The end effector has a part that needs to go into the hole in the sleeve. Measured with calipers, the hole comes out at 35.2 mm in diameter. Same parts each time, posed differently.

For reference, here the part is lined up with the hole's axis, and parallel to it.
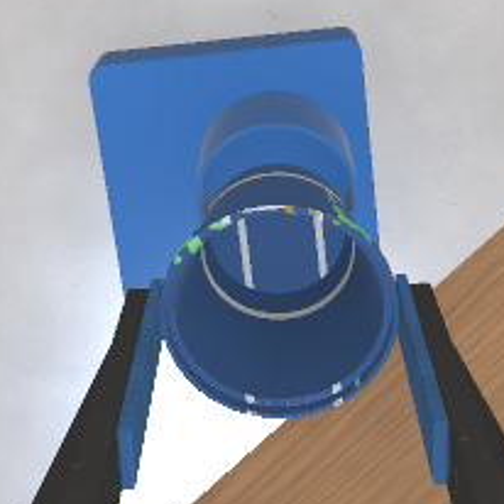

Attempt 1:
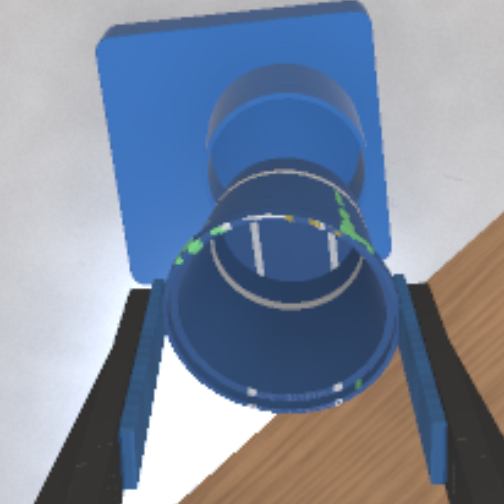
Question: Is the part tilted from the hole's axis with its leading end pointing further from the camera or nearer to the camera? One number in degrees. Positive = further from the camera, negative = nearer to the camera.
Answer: -5
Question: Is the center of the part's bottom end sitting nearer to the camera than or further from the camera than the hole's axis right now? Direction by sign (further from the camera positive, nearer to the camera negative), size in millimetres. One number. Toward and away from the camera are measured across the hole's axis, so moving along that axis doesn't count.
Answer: 5.3
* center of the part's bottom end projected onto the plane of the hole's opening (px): (287, 194)

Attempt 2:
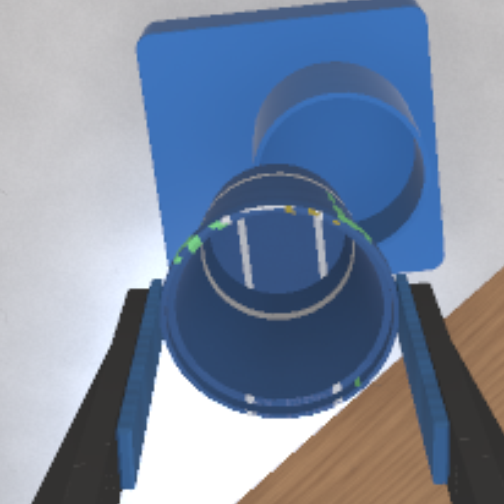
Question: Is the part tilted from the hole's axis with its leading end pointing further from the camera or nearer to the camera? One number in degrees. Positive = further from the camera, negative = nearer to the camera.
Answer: 0
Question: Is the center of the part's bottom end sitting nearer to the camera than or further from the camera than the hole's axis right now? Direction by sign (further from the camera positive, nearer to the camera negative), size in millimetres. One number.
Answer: 9.6
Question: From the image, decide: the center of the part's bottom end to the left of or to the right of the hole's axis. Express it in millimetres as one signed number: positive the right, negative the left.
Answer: -14.7
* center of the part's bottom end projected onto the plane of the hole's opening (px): (277, 224)

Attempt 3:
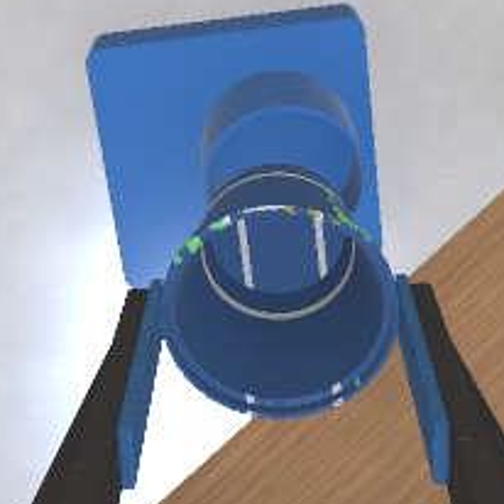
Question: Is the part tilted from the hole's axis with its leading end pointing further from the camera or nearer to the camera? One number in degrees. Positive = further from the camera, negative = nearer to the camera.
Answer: 4
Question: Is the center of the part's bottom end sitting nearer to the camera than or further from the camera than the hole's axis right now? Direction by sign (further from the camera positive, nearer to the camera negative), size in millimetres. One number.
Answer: 3.7
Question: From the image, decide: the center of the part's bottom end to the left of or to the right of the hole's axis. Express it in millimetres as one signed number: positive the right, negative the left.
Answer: -3.3
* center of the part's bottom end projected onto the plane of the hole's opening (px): (273, 199)

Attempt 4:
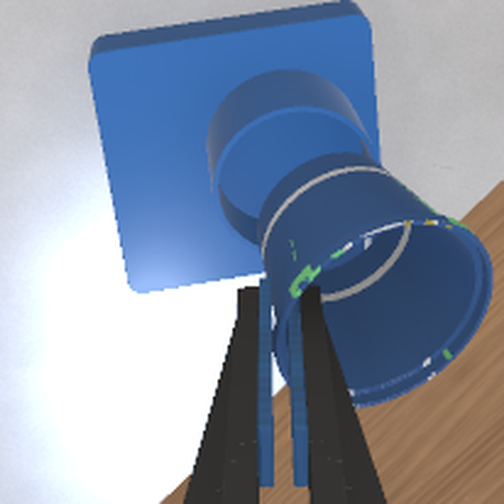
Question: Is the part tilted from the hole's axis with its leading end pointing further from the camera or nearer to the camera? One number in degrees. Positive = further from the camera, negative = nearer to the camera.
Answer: -10
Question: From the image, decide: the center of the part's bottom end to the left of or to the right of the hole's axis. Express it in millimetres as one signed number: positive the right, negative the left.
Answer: 3.9
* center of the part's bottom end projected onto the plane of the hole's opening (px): (314, 182)

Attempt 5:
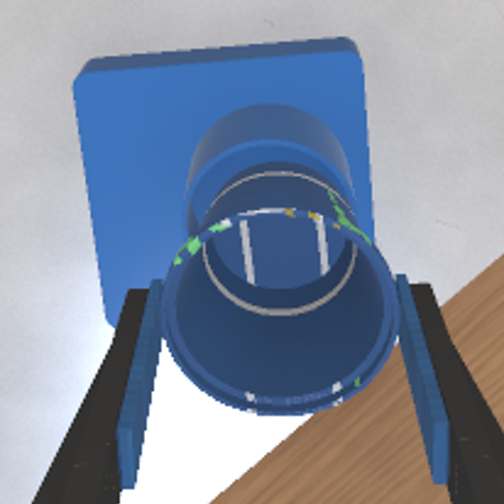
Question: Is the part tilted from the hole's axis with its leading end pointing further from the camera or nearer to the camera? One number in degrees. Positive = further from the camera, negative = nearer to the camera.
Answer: -2
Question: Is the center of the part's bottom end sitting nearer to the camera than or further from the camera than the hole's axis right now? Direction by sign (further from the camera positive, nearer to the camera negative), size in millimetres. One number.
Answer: 0.6
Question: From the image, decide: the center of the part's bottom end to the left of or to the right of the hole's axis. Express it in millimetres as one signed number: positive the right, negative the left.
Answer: 2.1
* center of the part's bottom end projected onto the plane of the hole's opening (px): (279, 224)

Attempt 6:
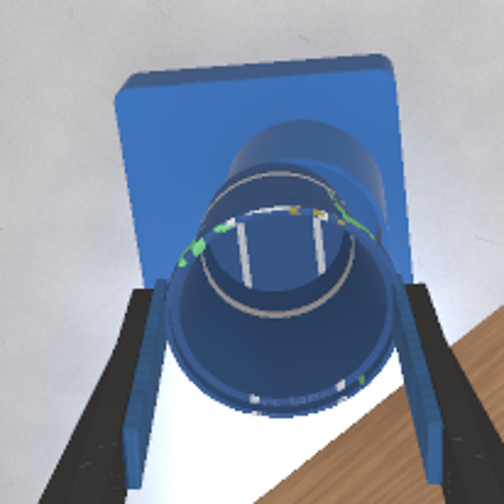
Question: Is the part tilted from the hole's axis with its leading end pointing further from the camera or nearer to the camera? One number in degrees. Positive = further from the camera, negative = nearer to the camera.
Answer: 1
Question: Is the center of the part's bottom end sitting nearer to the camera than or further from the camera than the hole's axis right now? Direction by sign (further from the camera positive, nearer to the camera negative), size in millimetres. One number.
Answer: -4.0
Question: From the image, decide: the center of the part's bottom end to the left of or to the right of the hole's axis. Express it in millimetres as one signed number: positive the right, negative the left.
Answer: -5.5
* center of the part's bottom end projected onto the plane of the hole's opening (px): (277, 218)

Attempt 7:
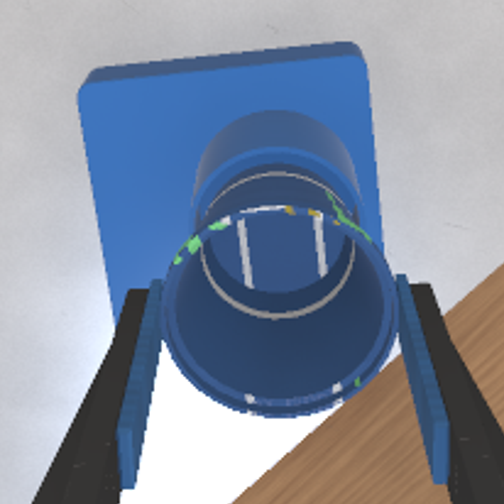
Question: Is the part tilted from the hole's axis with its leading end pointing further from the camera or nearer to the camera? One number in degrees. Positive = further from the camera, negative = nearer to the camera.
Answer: 0
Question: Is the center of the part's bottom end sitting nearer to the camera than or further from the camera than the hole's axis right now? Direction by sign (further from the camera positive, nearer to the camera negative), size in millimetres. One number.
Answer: -0.1
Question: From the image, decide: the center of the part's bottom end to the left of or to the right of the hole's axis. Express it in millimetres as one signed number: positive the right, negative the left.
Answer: 0.0
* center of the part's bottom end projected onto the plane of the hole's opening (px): (277, 229)
